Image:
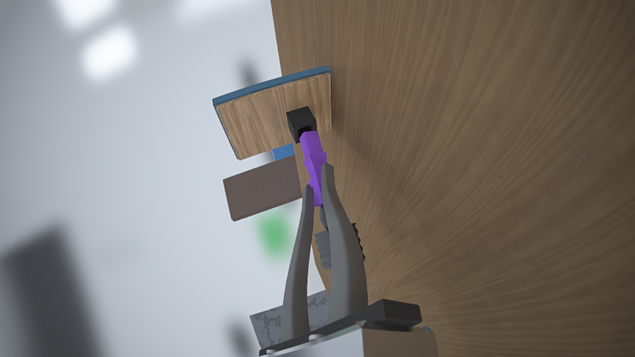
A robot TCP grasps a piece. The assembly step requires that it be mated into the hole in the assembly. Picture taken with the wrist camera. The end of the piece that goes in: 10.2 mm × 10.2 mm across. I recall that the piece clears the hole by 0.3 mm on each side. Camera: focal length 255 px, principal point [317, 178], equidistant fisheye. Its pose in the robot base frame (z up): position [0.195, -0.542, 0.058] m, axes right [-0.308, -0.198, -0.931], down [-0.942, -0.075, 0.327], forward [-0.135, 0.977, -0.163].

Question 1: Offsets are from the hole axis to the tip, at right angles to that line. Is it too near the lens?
Yes

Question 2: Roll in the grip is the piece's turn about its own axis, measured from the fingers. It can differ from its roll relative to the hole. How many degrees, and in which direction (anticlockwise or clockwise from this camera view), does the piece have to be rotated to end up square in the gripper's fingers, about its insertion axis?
22°, clockwise

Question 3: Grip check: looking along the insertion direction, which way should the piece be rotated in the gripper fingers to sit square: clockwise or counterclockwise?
Clockwise

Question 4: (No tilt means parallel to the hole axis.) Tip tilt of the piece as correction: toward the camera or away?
As correction, the tip should be tilted 18° away from the camera.

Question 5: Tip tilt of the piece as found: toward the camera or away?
As found, the tip is tilted 18° toward the camera.

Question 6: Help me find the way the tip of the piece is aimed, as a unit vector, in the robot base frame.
[0.93, 0.35, -0.11]

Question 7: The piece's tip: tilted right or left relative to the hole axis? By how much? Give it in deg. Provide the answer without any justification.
Right, 11°

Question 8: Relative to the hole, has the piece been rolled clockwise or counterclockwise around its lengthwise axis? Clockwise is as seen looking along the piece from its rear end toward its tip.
Clockwise

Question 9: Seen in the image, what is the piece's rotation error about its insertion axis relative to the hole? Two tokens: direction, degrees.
clockwise 17

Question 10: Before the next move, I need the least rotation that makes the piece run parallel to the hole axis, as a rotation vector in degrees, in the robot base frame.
[4, -5, 20]

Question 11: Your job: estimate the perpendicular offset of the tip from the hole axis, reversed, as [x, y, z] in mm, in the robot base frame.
[-2.5, 2.9, -0.3]

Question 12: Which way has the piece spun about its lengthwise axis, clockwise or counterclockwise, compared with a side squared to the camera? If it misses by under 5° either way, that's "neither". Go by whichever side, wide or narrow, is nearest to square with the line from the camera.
Clockwise
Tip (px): [308, 134]
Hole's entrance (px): [305, 132]
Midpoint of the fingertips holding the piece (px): [317, 176]
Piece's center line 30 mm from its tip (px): [320, 178]
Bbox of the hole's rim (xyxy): [297, 124, 314, 140]
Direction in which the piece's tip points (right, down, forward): [-0.25, -0.94, 0.24]
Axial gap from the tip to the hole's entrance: 6 mm
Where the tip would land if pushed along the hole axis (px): [305, 128]
